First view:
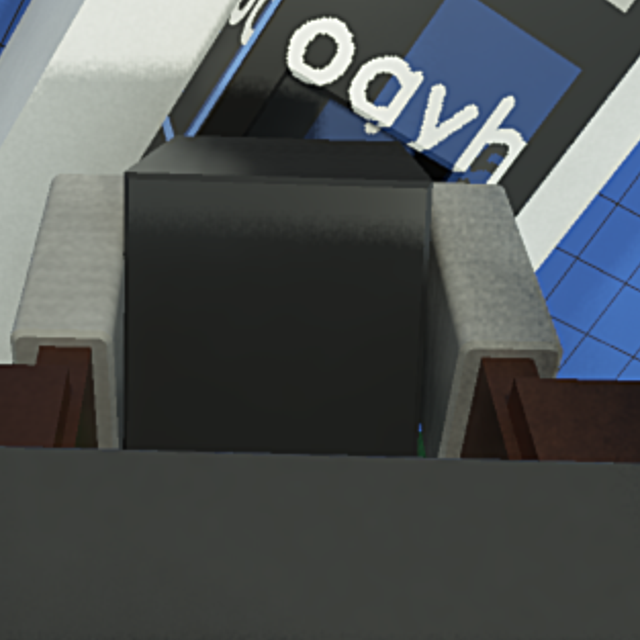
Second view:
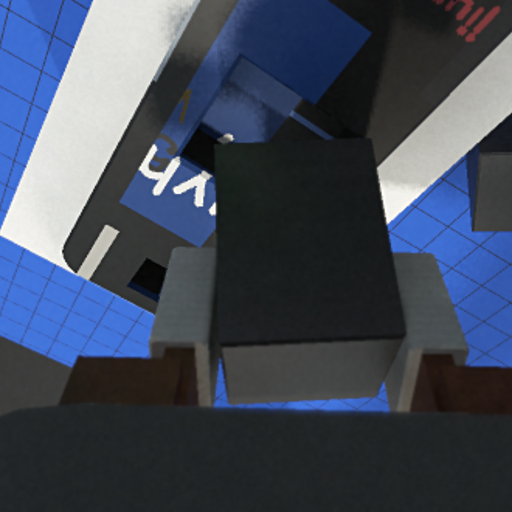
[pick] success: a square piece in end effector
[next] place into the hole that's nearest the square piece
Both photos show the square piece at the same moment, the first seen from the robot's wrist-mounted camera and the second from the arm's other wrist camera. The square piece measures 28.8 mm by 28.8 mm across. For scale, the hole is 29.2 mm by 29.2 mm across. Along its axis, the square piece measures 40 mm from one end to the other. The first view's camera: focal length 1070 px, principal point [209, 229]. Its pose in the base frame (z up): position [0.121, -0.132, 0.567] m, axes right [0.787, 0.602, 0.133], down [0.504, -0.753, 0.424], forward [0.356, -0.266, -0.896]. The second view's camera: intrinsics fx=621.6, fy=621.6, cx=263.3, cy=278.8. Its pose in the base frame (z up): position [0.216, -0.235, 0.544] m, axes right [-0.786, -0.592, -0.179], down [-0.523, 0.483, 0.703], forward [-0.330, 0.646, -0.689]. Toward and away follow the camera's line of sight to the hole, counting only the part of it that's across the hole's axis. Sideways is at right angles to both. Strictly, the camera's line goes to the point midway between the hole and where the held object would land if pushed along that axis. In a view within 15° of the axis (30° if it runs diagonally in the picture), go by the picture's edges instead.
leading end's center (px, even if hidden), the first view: [283, 246]
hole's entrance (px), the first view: [316, 210]
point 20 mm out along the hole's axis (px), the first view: [352, 275]
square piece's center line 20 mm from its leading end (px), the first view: [278, 280]
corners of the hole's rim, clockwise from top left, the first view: [290, 75], [456, 174], [340, 330], [176, 247]
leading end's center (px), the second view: [290, 187]
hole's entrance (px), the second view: [265, 149]
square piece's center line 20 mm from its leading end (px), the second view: [297, 272]
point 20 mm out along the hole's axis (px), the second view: [247, 207]
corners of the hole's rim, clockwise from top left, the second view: [241, 59], [360, 140], [284, 223], [177, 158]
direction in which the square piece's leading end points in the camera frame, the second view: [-0.05, -0.87, 0.49]
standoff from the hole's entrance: 11.7 mm
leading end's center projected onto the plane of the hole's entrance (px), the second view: [298, 154]
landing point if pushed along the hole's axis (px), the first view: [267, 210]
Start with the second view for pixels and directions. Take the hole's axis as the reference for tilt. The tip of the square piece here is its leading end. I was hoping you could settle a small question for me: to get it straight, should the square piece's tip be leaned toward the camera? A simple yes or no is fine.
No
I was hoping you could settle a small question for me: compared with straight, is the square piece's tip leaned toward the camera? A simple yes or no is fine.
Yes
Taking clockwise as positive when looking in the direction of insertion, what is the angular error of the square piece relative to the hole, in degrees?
-31°
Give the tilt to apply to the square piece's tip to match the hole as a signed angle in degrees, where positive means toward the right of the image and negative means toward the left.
+16°
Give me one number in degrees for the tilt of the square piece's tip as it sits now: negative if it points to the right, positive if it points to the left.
+16°
